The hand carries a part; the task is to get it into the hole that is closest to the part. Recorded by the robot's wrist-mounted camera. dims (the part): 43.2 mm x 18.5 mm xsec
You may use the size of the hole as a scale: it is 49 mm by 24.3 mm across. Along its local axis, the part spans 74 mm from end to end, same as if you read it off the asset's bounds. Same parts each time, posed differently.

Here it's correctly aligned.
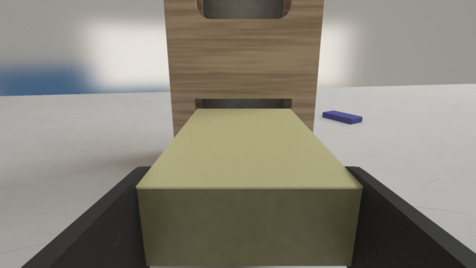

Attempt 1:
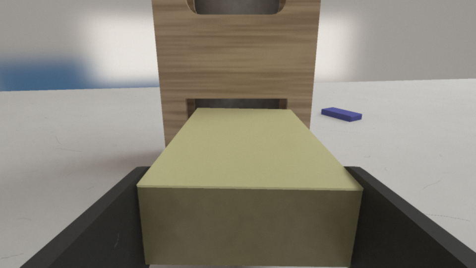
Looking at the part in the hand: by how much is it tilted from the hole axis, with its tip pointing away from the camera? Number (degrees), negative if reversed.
1
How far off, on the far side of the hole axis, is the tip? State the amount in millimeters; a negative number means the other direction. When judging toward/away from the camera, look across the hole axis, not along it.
0.9
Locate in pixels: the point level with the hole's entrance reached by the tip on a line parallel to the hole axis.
[243, 124]
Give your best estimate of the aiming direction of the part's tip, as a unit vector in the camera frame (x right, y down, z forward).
[0.00, -0.28, 0.96]

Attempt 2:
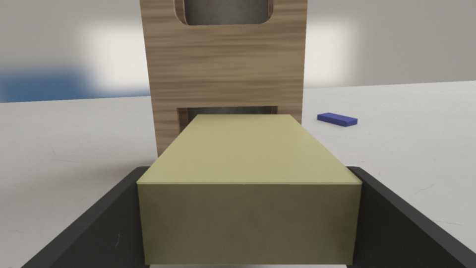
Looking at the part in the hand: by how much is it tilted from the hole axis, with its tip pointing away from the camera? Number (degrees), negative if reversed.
3
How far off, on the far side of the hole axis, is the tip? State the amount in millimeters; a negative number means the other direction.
-0.6
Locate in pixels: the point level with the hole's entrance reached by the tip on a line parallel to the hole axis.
[243, 130]
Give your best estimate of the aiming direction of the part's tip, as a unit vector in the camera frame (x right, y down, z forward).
[0.00, -0.23, 0.97]

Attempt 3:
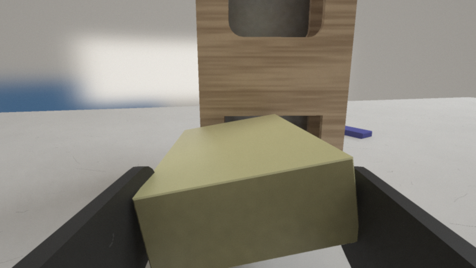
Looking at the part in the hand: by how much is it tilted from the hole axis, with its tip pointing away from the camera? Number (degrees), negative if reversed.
2
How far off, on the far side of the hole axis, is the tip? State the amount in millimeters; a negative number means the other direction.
-7.5
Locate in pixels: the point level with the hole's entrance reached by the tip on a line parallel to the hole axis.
[233, 137]
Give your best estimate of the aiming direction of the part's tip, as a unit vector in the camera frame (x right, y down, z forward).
[-0.07, -0.18, 0.98]

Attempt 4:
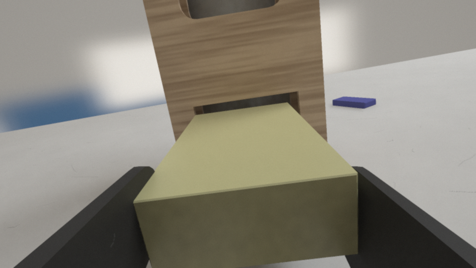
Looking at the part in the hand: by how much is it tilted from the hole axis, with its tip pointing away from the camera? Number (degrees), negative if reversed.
0
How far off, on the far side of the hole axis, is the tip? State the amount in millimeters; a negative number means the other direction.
1.4
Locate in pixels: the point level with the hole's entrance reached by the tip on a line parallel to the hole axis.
[243, 127]
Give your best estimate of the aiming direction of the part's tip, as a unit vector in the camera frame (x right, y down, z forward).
[0.00, -0.28, 0.96]
